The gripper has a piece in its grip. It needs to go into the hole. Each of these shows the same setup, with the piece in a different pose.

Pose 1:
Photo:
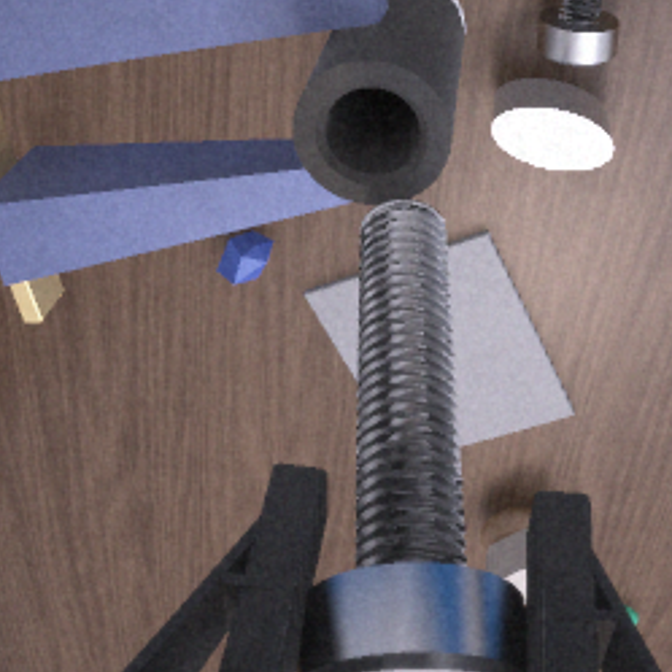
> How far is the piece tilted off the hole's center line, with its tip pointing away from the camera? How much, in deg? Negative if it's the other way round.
-12
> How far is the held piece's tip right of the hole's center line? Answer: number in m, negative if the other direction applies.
+0.0094
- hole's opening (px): (371, 135)
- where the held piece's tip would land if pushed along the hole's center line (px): (406, 209)
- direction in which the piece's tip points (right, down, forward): [-0.03, -0.66, 0.75]

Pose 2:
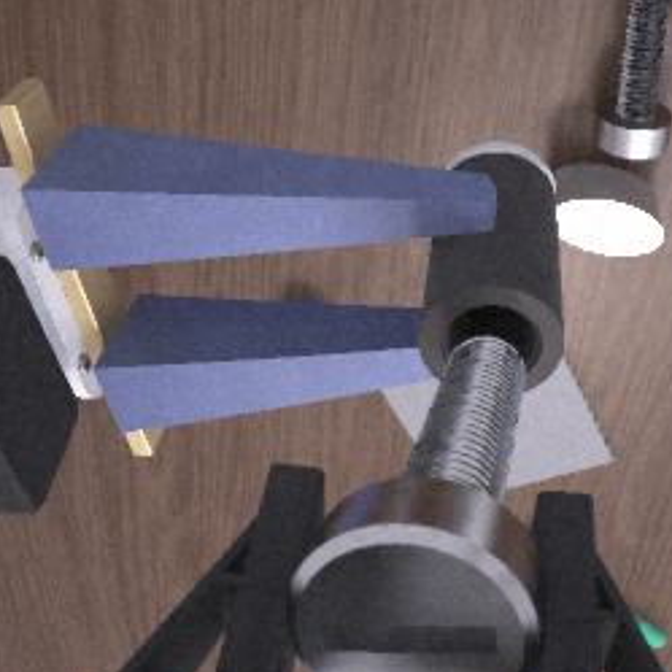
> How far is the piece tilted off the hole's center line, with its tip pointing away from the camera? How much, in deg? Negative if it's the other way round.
+20
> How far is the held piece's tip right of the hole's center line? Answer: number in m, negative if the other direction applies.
-0.0007
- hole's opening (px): (491, 344)
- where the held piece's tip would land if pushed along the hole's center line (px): (487, 353)
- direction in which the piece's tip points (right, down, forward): [0.16, -0.17, 0.97]

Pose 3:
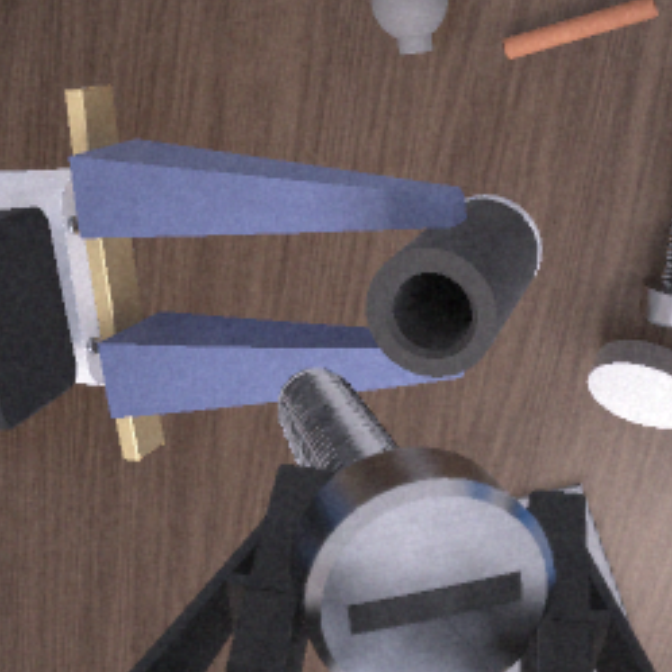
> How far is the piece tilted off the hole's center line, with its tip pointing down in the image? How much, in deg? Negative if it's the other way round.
+7
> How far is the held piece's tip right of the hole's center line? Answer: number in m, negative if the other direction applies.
-0.0157
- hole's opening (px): (430, 313)
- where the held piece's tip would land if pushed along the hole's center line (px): (361, 358)
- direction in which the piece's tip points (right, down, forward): [-0.26, -0.04, 0.96]

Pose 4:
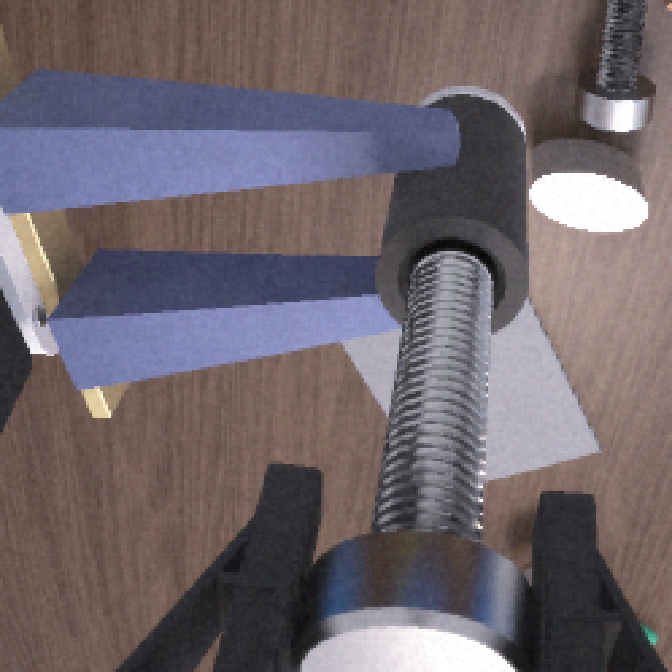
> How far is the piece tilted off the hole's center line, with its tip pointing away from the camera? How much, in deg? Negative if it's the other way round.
0
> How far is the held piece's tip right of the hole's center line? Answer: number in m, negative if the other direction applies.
0.0000
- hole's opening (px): (451, 282)
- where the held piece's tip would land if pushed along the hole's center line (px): (451, 282)
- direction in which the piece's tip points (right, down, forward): [0.08, -0.48, 0.87]

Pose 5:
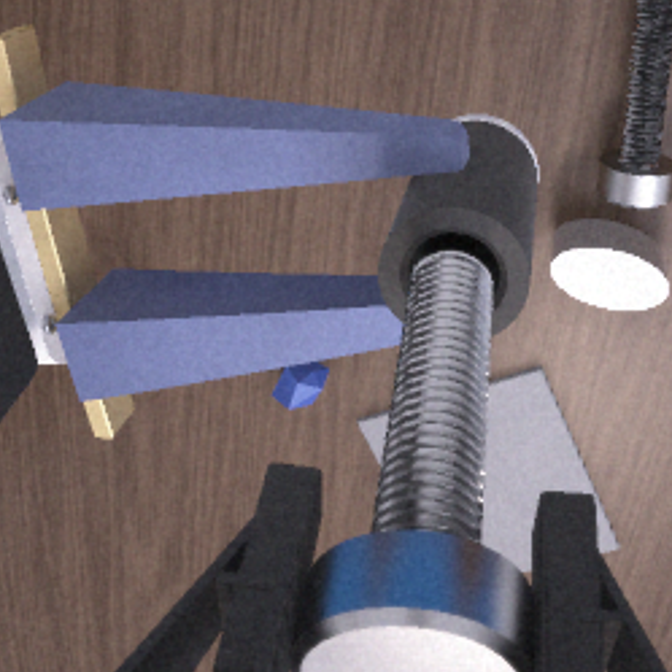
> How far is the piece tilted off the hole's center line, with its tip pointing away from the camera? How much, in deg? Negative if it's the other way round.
-8
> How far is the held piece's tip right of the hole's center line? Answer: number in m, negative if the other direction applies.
-0.0001
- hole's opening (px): (453, 278)
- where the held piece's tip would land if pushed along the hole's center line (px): (452, 279)
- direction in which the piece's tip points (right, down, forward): [0.08, -0.48, 0.87]

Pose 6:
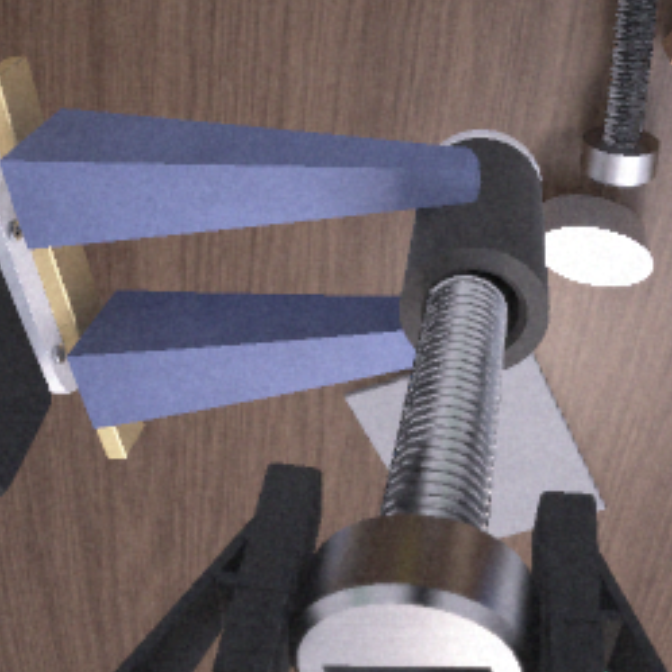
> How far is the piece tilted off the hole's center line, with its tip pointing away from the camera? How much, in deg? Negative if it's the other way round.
+1
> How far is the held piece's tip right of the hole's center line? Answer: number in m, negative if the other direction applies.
-0.0015
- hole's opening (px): (474, 313)
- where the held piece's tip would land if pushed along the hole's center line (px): (467, 306)
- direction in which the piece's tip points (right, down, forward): [0.12, -0.39, 0.91]

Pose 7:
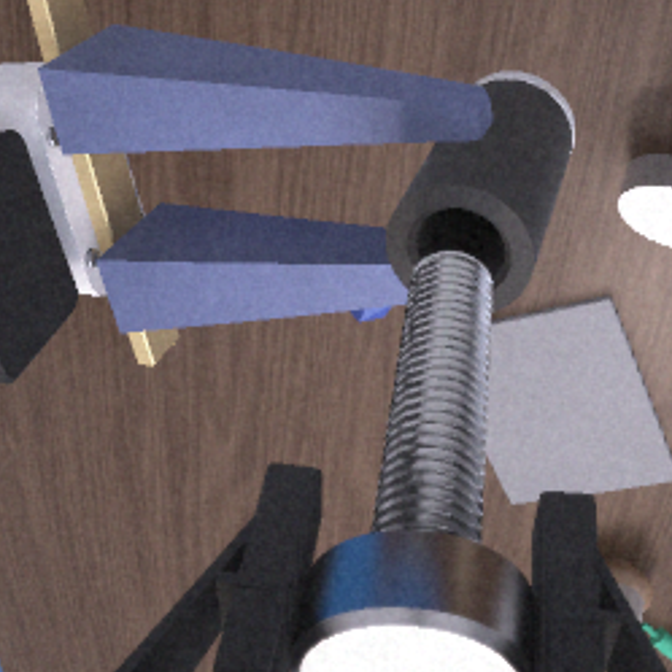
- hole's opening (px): (458, 252)
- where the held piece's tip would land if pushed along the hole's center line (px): (457, 270)
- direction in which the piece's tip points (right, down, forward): [0.08, -0.48, 0.87]

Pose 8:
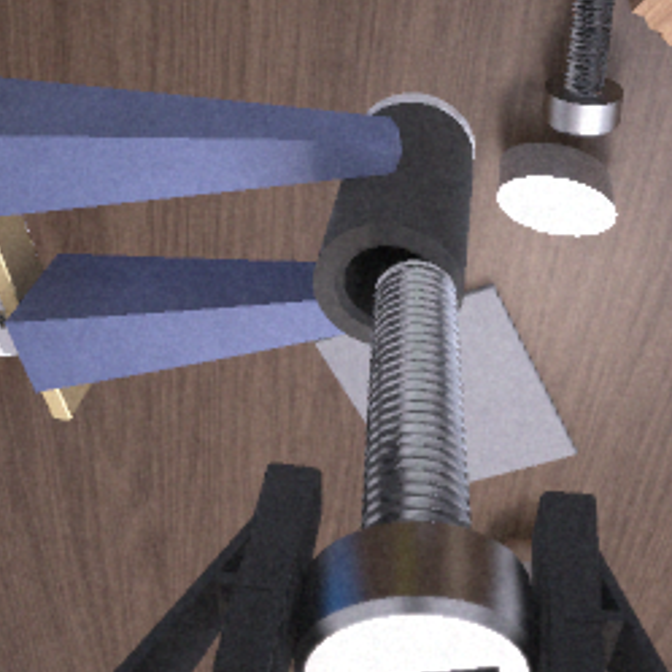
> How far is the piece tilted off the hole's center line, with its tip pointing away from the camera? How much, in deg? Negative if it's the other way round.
+3
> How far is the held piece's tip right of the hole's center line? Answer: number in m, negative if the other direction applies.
+0.0053
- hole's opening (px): (387, 288)
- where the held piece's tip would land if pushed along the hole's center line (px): (415, 290)
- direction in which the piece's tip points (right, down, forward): [-0.01, -0.44, 0.90]
